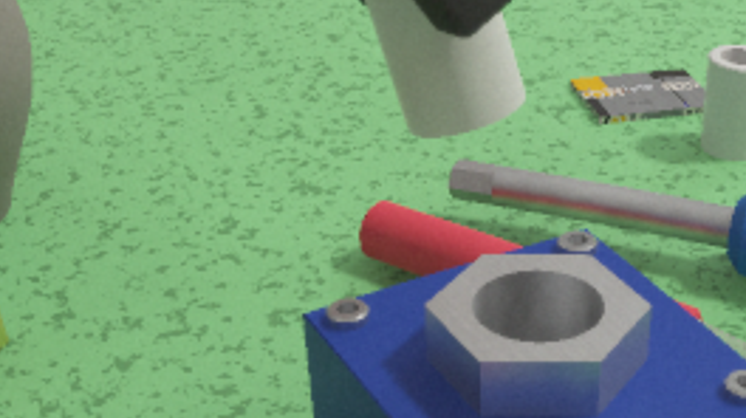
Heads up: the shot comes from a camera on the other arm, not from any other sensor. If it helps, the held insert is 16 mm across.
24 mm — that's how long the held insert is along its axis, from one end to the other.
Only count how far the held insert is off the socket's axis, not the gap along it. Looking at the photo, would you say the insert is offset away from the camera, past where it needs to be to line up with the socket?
No

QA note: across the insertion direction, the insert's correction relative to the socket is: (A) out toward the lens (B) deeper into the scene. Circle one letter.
B

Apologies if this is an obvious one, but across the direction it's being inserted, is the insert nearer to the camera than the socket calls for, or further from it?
nearer

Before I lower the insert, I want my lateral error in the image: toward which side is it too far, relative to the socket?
The left.

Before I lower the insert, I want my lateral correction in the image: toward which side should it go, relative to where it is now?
The right.

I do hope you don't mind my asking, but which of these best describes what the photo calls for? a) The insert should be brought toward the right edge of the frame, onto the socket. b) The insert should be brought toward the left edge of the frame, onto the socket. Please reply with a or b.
a

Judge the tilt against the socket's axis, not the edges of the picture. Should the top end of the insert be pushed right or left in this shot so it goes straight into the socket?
Right.

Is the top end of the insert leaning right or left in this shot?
Left.

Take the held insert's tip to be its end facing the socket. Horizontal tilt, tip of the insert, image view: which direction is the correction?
Left

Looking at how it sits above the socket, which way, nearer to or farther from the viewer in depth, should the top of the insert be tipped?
Toward the viewer
